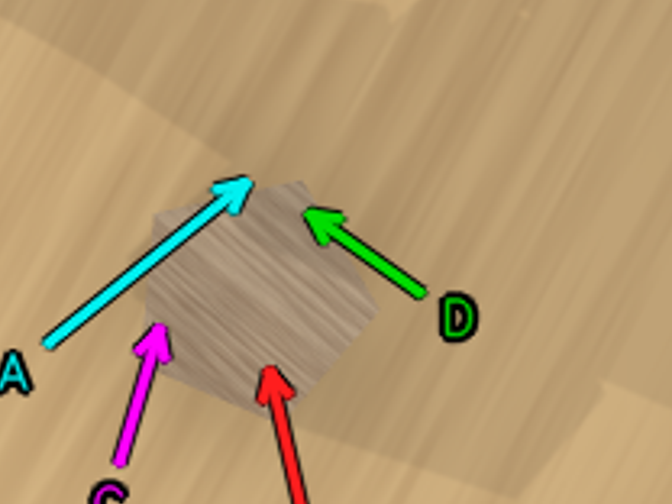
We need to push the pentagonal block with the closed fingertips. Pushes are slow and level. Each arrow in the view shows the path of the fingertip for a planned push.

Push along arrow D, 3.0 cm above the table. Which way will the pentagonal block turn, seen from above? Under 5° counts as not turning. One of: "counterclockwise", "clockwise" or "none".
counterclockwise
